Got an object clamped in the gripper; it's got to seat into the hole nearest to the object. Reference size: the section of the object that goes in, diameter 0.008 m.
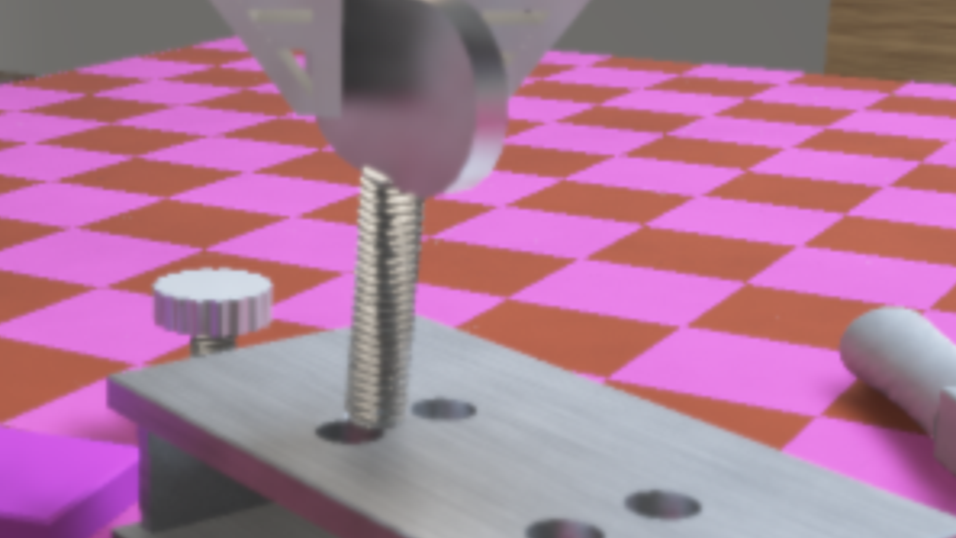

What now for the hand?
Tilt the object's upper end 3° left and 7° away from the camera, pivoting on its tip. Shift the object 3.0 mm left and 1.9 mm towards the camera. Then slide it straight in.
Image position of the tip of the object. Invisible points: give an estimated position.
(374, 415)
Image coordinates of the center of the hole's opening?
(350, 431)
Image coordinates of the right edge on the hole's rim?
(385, 432)
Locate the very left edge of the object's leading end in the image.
(343, 413)
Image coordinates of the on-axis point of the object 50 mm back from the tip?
(407, 21)
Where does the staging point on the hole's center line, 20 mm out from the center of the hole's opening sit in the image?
(352, 275)
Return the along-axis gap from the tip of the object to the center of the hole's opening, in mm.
1.5 mm
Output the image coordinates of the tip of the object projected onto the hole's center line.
(350, 420)
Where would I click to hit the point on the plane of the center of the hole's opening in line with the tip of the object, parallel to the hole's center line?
(374, 427)
